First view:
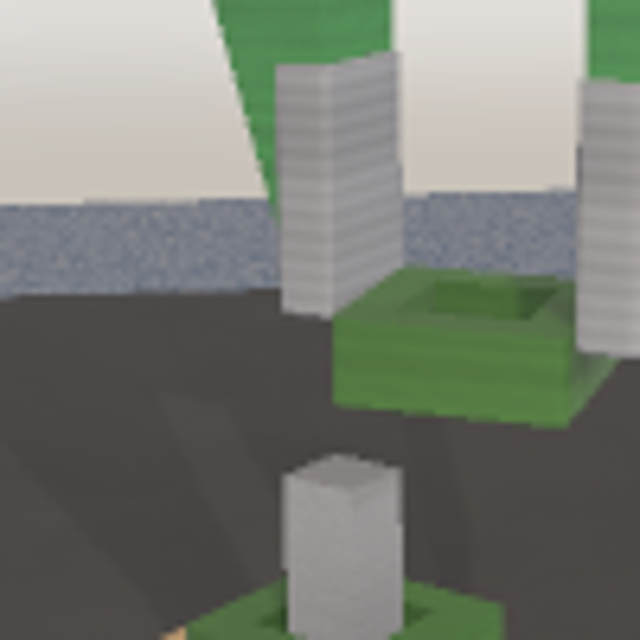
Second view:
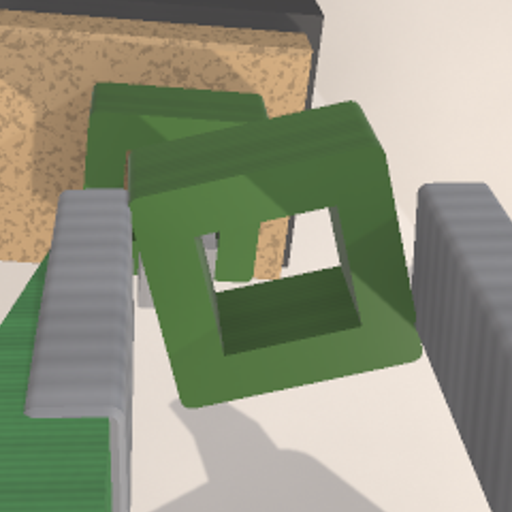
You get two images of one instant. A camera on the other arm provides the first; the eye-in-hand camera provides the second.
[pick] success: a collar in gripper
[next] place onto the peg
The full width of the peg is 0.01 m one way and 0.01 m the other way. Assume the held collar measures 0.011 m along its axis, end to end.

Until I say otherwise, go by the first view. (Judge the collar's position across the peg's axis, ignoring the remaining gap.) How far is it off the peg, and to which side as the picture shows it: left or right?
16.4 mm to the right
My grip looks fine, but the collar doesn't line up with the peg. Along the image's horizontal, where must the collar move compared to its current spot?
To the left of it.
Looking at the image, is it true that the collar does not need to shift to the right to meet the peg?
Yes
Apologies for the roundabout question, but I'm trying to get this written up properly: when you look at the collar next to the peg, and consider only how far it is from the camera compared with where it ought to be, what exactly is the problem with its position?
It's too far from the camera
